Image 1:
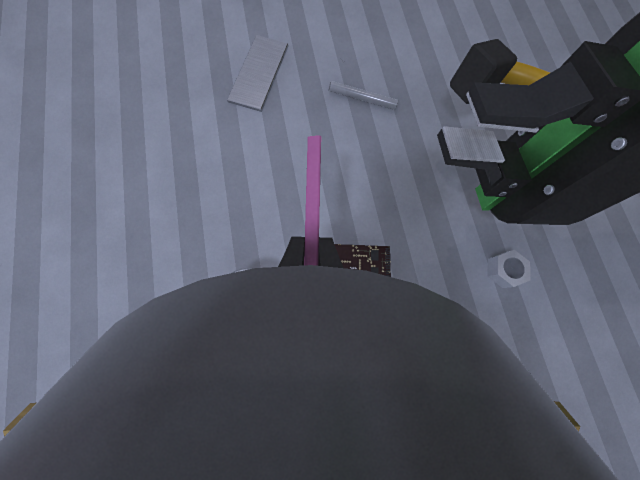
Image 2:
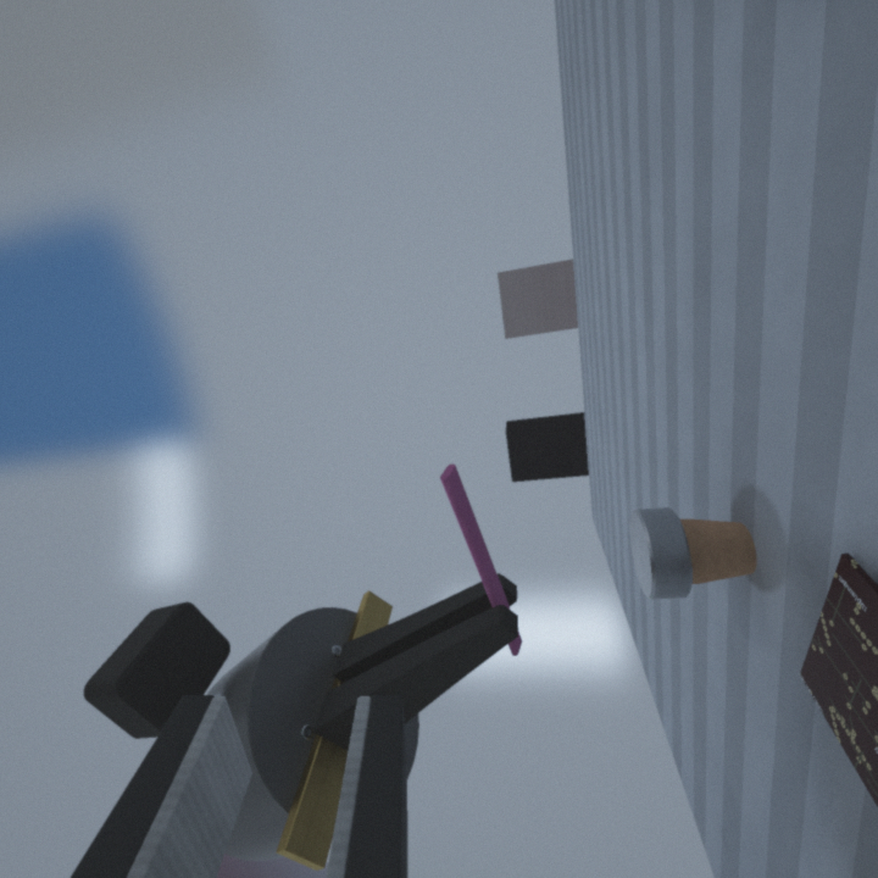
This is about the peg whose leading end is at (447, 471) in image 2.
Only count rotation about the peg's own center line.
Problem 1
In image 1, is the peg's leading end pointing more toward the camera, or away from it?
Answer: Away
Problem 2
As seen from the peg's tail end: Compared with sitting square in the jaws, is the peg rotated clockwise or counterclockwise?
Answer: Counterclockwise
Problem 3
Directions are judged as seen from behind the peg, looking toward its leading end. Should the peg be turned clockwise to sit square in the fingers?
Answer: Yes
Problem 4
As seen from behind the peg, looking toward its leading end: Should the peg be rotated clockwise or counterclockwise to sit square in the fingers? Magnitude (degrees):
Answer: Clockwise, 18°
